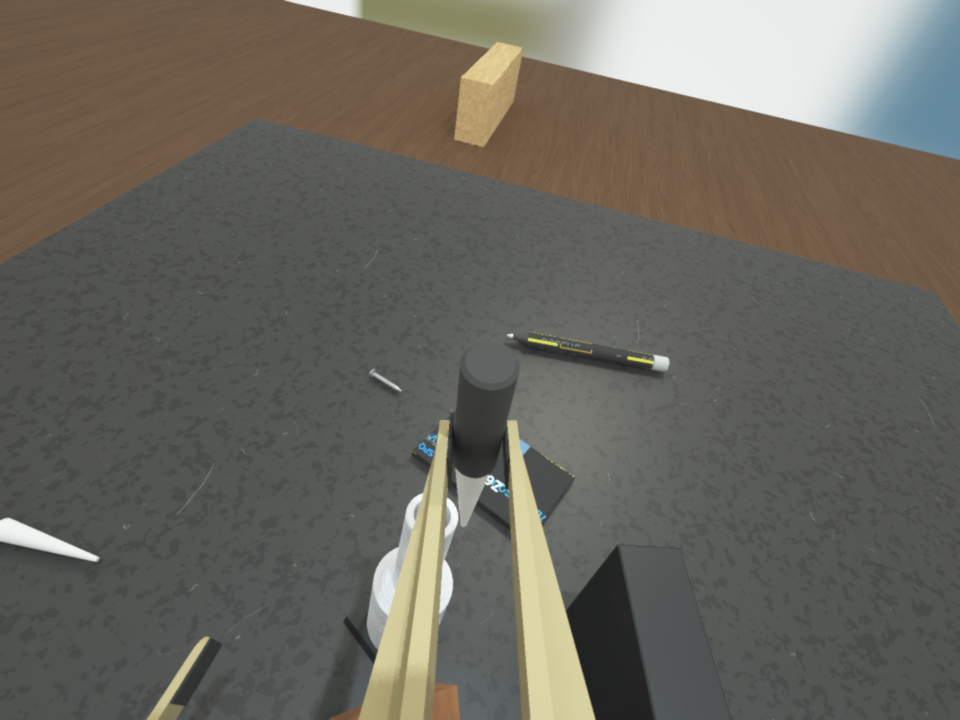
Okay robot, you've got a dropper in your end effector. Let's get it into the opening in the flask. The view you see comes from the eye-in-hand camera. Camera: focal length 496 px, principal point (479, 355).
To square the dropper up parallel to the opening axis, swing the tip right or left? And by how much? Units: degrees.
left, 4 deg

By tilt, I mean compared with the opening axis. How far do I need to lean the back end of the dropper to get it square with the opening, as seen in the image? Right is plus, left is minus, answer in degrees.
4°

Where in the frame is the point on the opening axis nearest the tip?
(435, 501)

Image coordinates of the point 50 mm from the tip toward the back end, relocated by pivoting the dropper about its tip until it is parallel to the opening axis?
(495, 435)

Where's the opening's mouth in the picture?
(432, 514)

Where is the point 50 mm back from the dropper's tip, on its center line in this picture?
(473, 463)

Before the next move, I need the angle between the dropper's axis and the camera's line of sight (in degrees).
19 deg

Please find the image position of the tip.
(463, 523)

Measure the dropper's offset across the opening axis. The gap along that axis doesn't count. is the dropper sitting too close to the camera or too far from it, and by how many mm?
too close to the camera, 4.9 mm

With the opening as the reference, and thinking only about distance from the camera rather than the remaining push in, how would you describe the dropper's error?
Closer to the camera than the target

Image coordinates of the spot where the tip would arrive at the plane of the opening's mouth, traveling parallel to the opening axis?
(459, 536)

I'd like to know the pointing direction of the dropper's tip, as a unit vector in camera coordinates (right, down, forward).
[-0.08, 0.61, 0.79]

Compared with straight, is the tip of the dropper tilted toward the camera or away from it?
The tip is tilted 13° away from the camera.

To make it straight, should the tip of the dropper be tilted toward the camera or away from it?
The tip should be tilted 13° toward the camera.

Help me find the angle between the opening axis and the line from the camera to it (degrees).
32 deg
